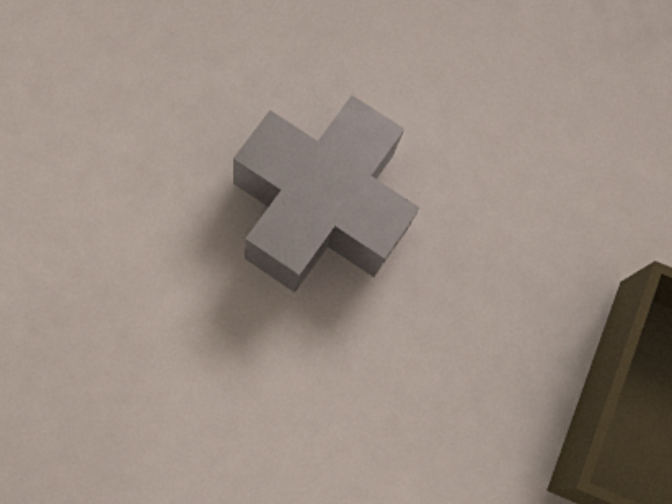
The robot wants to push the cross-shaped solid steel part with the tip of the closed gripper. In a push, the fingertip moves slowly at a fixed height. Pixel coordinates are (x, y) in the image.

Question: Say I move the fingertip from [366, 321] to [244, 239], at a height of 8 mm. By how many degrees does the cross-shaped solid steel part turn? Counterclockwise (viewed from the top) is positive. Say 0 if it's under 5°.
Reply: -41
